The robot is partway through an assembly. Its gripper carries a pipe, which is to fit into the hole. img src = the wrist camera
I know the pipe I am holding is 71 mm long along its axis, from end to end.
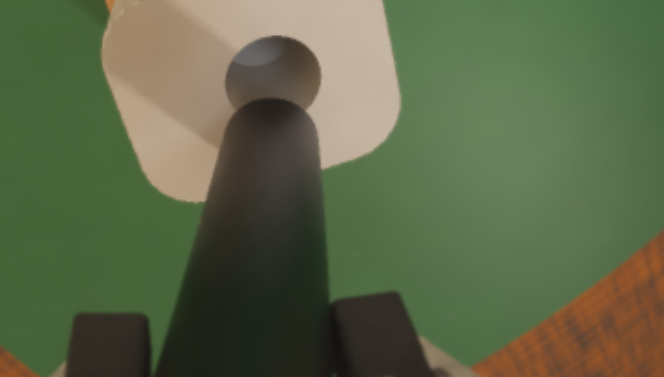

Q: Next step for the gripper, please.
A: Tilt the pipe's rear end 8° to the right and 9° further from the camera, pivoting on its tip. Shift the pipe 3.7 mm to the right and 9.3 mm nearer to the camera. Then guide it straight in.

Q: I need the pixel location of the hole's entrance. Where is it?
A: (273, 81)

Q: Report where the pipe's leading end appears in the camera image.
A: (270, 142)

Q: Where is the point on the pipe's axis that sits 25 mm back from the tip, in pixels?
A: (263, 215)

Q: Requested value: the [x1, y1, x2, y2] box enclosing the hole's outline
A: [225, 35, 321, 124]

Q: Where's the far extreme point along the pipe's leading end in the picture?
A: (283, 182)

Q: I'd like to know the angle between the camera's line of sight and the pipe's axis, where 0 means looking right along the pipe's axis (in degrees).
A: 24

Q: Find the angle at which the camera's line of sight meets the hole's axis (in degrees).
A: 26

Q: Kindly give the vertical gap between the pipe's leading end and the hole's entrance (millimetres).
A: 3.7

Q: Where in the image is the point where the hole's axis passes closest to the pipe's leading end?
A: (277, 90)

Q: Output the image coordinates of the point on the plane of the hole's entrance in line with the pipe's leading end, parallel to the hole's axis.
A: (268, 132)
